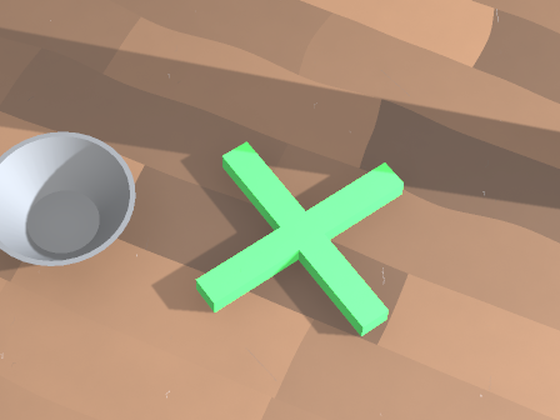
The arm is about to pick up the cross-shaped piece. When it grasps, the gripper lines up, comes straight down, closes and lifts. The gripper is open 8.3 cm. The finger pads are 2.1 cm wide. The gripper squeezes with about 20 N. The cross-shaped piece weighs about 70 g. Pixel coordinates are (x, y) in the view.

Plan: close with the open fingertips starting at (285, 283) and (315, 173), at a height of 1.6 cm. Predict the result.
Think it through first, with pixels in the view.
Way in: clear.
Between the pads: nothing. They close 0.3 cm short of it.
Answer: The fingers miss it, and close on air.
